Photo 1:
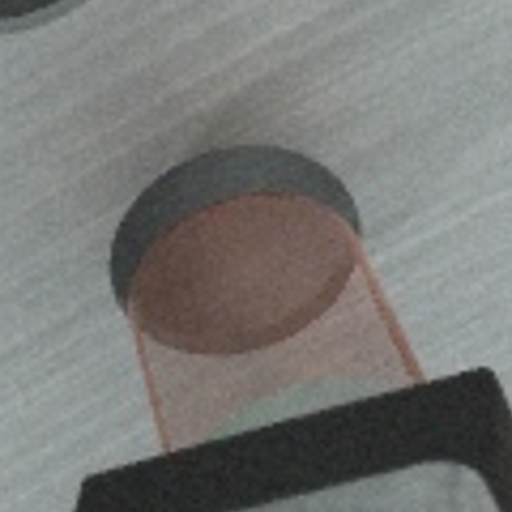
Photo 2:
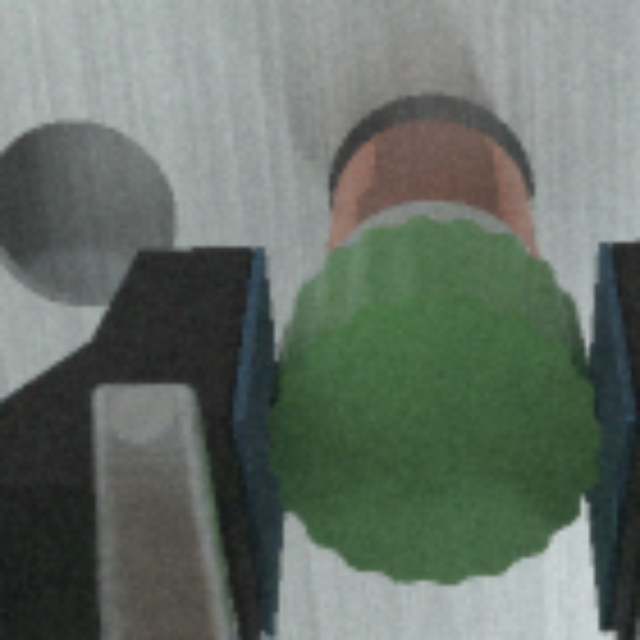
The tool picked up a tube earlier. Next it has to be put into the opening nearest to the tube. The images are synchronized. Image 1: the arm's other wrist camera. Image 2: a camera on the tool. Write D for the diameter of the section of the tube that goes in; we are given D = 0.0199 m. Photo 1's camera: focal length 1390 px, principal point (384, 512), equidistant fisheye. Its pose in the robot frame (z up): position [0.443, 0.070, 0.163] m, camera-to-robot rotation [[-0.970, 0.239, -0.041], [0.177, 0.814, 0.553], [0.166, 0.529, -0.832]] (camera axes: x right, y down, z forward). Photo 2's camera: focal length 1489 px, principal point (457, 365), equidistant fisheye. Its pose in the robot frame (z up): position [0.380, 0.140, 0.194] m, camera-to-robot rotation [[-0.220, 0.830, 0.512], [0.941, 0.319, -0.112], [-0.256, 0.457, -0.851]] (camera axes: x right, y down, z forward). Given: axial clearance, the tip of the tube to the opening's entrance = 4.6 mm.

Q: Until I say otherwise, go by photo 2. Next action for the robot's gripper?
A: It's lined up and straight, so slide it straight in.
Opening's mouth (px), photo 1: (236, 255)
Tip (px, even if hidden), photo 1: (247, 288)
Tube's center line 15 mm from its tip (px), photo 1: (290, 408)
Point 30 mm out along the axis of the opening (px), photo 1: (327, 507)
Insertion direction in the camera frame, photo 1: [-0.28, -0.71, 0.65]
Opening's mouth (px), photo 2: (431, 192)
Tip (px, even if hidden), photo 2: (431, 209)
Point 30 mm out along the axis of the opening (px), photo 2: (433, 315)
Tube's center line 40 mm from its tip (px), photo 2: (434, 396)
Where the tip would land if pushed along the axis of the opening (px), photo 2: (431, 193)
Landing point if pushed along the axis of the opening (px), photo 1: (236, 256)
